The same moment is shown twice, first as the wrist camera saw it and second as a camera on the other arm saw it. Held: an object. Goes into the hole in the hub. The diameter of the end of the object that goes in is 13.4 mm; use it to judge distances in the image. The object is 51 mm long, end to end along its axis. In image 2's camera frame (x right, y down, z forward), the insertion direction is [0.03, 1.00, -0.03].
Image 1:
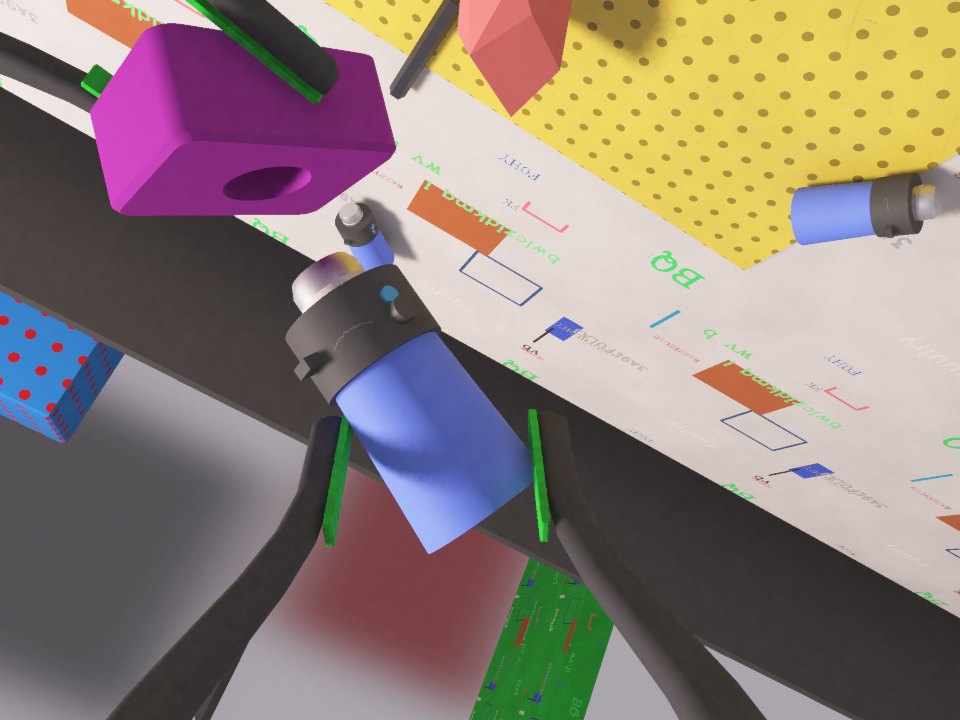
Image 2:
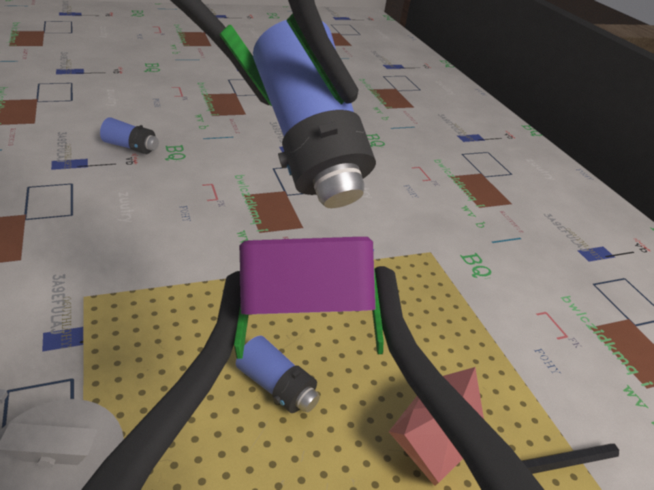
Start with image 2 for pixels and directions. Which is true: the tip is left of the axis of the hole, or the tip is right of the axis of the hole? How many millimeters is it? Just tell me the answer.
right, 9 mm

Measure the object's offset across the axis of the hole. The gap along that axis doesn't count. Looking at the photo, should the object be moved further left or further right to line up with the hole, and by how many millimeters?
Further left, 9 mm

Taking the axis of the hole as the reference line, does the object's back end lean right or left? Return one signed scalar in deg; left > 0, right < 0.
15

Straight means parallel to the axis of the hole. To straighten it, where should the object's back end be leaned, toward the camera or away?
It should be leaned toward the camera.

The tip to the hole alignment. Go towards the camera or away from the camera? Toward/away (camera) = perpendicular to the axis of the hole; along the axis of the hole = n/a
towards

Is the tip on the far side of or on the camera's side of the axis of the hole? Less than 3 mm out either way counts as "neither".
far side
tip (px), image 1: [319, 271]
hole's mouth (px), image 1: [267, 184]
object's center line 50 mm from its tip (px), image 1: [482, 505]
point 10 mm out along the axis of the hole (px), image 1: [282, 244]
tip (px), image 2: [343, 199]
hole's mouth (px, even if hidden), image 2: [309, 242]
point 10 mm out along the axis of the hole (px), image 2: [308, 202]
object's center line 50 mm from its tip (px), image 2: [293, 49]
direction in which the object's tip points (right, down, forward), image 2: [0.29, 0.92, -0.27]
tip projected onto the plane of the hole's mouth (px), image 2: [345, 243]
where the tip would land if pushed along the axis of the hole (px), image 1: [303, 206]

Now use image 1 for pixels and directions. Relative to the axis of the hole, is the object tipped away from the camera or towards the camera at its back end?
towards

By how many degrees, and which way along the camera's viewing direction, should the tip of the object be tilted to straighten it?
5° toward the camera
